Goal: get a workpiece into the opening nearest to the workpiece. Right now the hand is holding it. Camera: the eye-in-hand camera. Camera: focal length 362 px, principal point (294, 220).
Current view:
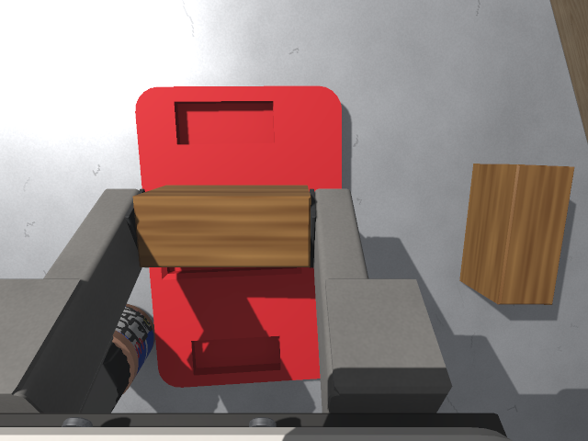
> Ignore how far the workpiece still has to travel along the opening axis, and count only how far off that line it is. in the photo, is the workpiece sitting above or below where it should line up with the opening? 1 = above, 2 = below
1
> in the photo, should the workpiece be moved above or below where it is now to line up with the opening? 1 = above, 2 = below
2
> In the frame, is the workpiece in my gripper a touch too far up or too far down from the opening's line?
up
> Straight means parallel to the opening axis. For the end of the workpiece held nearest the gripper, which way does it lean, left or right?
left
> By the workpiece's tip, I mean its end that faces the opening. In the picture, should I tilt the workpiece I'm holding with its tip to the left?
Yes
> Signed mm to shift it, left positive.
3.7 mm
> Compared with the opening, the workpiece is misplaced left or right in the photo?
Right
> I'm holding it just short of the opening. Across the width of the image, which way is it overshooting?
To the right.
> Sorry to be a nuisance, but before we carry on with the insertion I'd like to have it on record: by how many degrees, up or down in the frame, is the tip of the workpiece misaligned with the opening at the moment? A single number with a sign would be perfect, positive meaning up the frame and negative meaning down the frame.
+2.8°
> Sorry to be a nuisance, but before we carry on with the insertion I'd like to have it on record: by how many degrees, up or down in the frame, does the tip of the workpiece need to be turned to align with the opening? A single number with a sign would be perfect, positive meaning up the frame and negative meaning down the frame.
-2.8°
